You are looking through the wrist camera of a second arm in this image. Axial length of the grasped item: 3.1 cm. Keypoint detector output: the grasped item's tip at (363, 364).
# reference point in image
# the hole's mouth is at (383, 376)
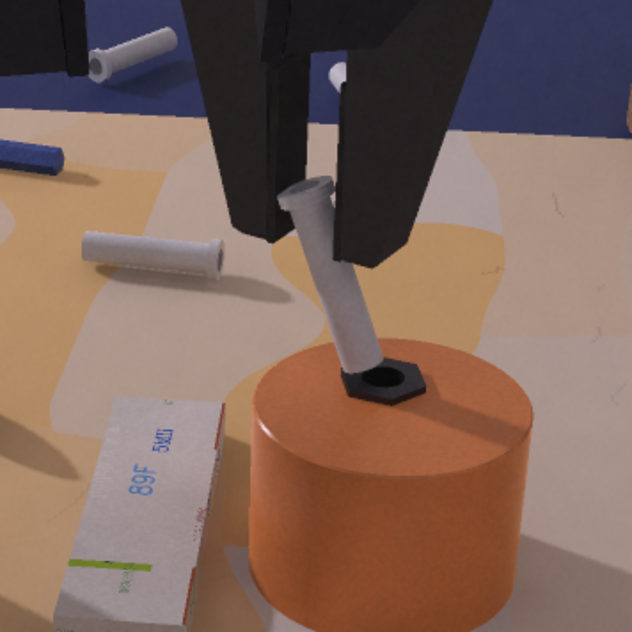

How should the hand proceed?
Swing the grasped item's upper end 20.4 deg right and 8.6 deg closer to the camera, pivoting on its tip. Shift the grasped item 3.3 mm right and 0.5 mm farther from the camera. Then push it straight in.

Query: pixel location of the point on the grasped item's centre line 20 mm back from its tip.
(325, 251)

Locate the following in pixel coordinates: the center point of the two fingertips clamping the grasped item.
(318, 242)

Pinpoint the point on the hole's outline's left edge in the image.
(361, 375)

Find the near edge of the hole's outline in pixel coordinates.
(382, 387)

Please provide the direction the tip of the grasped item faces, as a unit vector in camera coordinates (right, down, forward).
[0.34, 0.89, 0.30]

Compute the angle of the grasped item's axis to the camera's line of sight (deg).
71.2

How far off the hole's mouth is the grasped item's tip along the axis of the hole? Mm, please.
2.4 mm

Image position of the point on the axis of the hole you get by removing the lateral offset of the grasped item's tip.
(384, 363)

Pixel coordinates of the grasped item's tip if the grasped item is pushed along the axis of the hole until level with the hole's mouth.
(362, 377)

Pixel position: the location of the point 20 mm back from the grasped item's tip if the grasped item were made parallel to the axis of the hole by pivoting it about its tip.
(370, 252)

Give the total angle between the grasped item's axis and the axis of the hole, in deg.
22.1
